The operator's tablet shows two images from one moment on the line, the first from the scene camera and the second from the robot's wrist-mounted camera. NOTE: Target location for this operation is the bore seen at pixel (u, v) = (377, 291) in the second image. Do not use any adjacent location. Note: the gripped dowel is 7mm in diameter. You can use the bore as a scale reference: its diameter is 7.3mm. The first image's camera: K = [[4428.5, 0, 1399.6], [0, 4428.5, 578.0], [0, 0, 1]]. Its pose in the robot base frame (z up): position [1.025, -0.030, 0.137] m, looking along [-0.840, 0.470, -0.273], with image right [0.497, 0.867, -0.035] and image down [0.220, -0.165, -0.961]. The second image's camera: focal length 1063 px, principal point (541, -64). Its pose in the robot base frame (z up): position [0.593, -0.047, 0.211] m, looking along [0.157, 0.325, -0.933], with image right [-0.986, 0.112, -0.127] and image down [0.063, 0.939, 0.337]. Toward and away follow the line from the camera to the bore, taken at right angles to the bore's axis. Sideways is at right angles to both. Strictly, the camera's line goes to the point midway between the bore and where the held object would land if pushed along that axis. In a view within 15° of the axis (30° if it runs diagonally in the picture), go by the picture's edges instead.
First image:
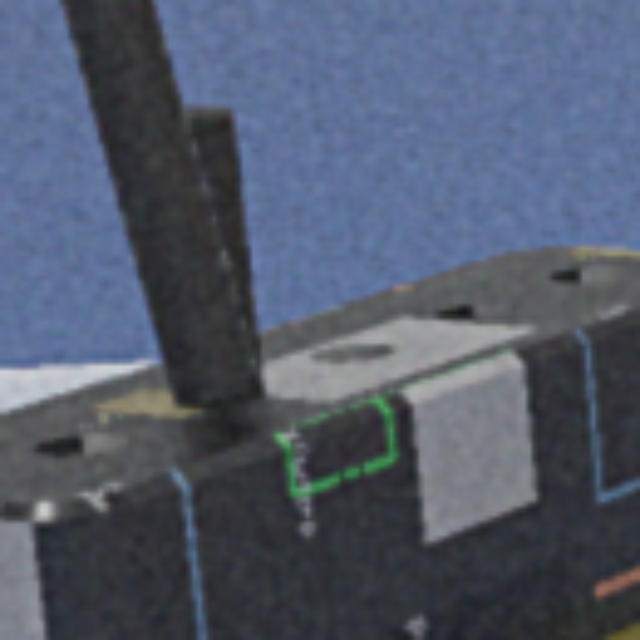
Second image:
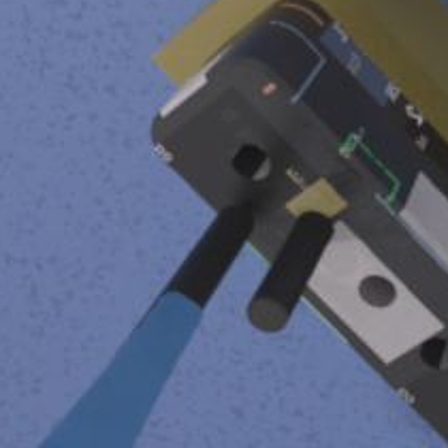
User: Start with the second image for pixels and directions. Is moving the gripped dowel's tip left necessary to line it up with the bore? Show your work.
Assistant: Tip at (235, 222), bore at (377, 291)
Gap along the axis ≈ 3.1 mm
Pushed straight in, it lands at (242, 212)
Its miss has a component of 156.6 px left
Scale that way ≈ 5.51 px/mm
Offset = 156.6 / 5.51 = 28.4 mm
So: no
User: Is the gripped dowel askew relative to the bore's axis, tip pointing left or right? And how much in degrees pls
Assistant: left, 1 degree
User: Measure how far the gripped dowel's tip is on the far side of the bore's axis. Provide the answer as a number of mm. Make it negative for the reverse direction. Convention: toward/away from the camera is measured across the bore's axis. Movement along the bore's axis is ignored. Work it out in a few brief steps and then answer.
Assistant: The second image: tip at (235, 222), bore at (377, 291)
The first image: tip at (218, 397), bore at (353, 353)
Let g be the gap along the axis, d the offset away from the second image's camera, and s the offset to the right in the second image
s ≈ -28.4 mm
In the second image it looks -1.6 mm out along the axis: 0.66 g + 0.75 d + 0.08 s = -1.6
In the first image it looks -2.5 mm out along the axis: 0.98 g - 0.07 d + 0.2 s = -2.5
Solving: g = 3.1 mm, d = -1.8 mm
So: -1.8
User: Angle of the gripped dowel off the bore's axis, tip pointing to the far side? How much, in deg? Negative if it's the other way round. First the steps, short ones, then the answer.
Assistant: Tip at (235, 222)
20 mm back along its center line: (196, 280)
If it were straight, that would be at (186, 295)
The difference has a component of 16.7 px to the near side
At about 4.84 px/mm, that's 16.7 / 4.84 = 3.5 mm
Its tail end leans asin(3.5 / 20) = 10° that way, so its tip points to the far side
So: +10
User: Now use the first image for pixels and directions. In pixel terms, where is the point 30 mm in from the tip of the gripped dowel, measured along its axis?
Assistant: (115, 27)
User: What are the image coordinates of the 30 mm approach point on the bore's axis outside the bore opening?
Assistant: (318, 5)
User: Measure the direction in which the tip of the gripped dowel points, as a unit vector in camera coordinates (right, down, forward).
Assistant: [0.21, 0.95, 0.24]
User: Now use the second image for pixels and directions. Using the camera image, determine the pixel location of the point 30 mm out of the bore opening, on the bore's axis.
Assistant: (325, 416)
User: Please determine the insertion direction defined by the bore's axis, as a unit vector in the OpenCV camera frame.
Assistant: [0.13, -0.34, 0.93]
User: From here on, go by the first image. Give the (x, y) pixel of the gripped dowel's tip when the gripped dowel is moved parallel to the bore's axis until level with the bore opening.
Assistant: (223, 434)
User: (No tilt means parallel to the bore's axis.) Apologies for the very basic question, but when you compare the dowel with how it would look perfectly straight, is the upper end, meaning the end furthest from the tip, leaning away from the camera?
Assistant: Yes
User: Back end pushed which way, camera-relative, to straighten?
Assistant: Toward the camera.
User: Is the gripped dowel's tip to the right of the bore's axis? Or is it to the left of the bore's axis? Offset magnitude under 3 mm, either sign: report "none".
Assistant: left
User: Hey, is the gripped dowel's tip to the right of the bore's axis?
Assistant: no
